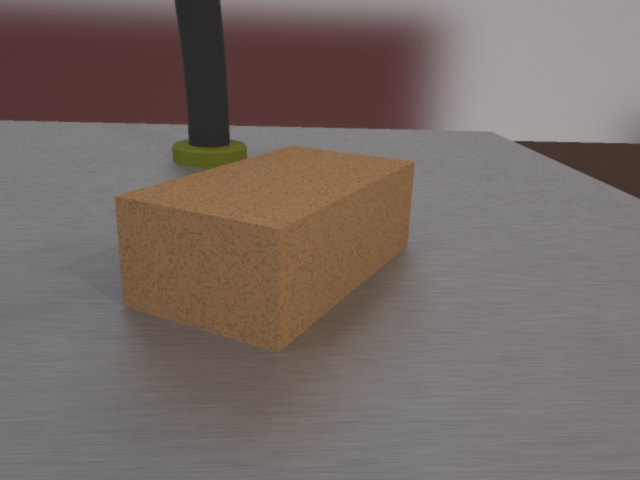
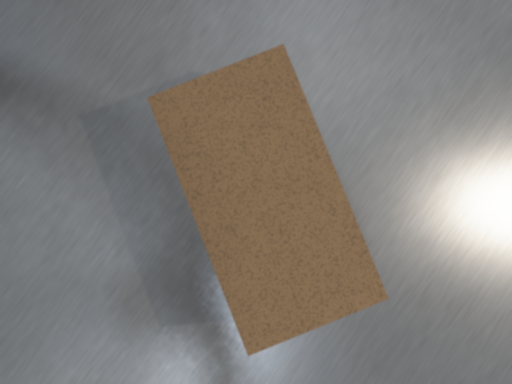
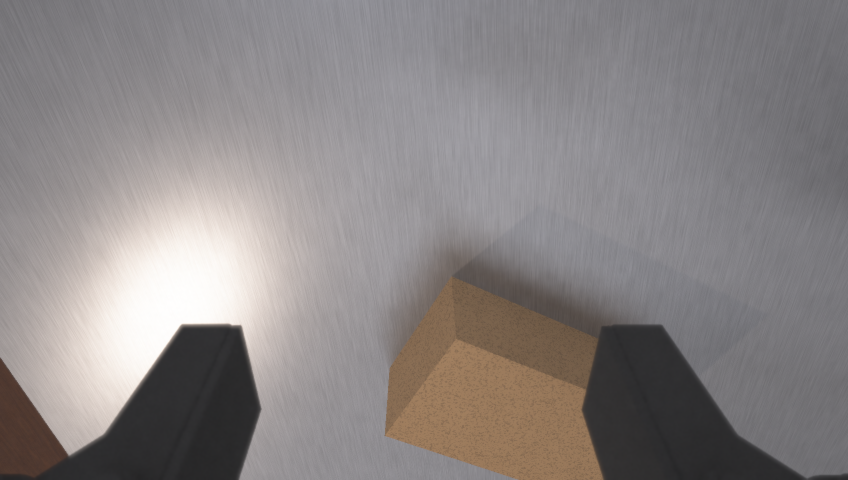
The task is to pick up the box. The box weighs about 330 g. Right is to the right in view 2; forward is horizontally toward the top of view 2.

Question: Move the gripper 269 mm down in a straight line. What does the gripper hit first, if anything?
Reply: The table
